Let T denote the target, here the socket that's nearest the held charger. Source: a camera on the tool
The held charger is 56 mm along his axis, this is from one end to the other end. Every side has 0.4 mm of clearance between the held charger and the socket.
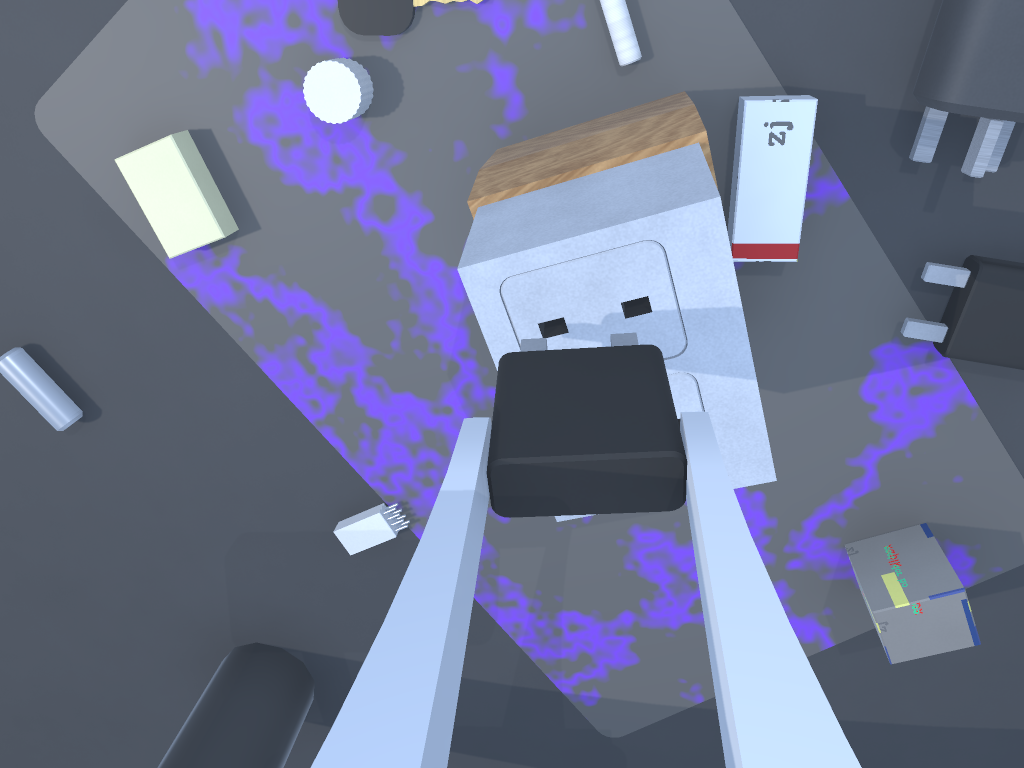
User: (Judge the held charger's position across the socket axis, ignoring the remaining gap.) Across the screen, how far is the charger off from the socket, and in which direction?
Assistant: 3.9 mm to the left
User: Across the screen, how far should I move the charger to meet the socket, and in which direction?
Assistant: 3.9 mm to the right
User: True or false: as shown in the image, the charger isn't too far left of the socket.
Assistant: False
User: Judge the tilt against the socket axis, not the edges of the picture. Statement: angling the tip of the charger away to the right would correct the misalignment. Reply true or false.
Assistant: true
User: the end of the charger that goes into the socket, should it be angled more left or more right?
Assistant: right
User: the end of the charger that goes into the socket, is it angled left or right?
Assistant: left
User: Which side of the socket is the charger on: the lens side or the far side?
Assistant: the far side
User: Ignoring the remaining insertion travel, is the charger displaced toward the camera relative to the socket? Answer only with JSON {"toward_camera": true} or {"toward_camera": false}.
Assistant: {"toward_camera": false}
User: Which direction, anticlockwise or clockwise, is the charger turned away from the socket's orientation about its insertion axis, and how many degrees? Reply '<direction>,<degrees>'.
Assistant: clockwise,13
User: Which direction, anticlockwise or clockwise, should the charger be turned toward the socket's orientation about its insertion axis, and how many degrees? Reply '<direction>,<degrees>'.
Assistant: anticlockwise,13
